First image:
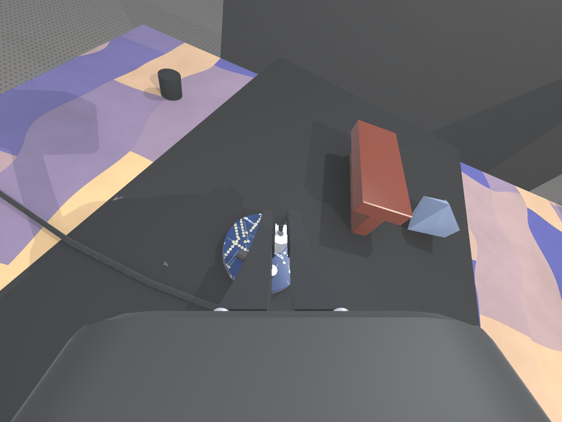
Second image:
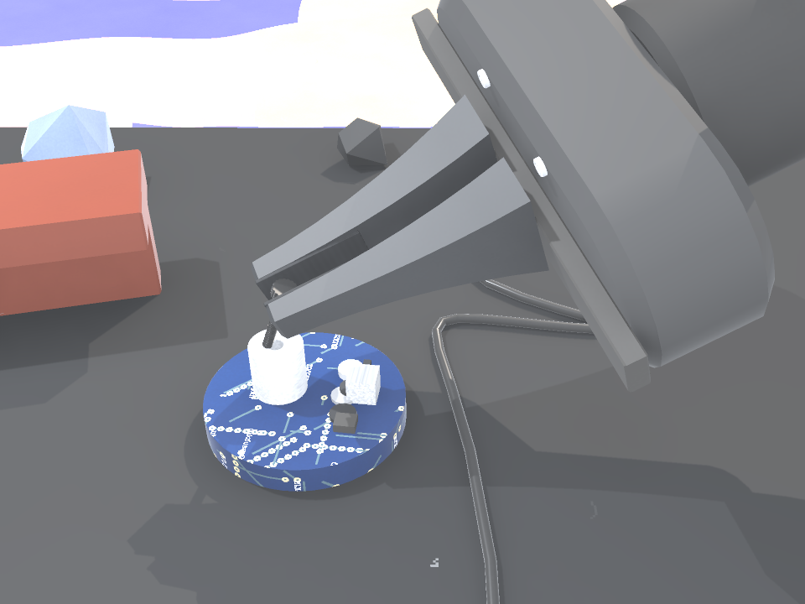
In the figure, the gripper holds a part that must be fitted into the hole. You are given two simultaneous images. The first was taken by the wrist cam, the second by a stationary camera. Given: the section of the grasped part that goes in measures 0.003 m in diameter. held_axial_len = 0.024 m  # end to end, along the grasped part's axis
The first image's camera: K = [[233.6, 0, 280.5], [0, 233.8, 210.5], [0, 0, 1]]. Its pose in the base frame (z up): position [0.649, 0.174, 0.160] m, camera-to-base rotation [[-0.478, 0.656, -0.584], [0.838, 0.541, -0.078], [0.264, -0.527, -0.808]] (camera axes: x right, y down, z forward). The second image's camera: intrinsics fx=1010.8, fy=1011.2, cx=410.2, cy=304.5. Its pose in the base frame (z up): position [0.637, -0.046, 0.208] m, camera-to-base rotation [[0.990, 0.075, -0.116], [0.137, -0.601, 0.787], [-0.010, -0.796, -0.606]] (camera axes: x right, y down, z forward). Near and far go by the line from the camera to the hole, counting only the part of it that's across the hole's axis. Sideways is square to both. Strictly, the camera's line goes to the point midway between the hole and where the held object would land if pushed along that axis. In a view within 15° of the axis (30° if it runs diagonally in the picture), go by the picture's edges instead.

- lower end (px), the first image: (280, 229)
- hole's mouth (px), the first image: (280, 233)
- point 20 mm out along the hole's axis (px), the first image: (289, 218)
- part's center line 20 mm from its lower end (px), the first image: (280, 221)
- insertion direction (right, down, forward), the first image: [-0.26, 0.53, 0.81]
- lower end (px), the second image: (267, 345)
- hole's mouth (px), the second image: (275, 345)
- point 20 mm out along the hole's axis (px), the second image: (268, 288)
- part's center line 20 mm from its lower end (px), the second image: (282, 298)
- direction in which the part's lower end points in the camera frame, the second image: [-0.30, 0.66, 0.69]
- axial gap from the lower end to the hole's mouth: 0.6 mm
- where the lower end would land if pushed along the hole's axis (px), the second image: (267, 346)
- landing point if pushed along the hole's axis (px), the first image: (280, 230)
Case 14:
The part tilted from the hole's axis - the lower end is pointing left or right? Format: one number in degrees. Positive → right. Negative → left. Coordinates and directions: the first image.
7
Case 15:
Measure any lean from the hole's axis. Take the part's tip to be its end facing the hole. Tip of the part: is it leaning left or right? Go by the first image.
Right.
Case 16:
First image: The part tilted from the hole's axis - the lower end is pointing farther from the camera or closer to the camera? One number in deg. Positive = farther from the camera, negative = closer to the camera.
19
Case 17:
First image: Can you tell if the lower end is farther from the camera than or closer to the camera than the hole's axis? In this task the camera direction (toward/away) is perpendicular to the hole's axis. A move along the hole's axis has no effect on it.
farther
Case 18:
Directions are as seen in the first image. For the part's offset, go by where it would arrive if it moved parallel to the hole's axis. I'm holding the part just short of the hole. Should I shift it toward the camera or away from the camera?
I should shift it toward the camera.
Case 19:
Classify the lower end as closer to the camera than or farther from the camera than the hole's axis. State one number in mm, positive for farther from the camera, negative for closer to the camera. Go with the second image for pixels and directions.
-0.3
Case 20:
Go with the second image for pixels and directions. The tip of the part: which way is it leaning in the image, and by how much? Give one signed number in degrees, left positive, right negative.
16°
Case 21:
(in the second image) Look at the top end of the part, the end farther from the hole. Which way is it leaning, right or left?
Right
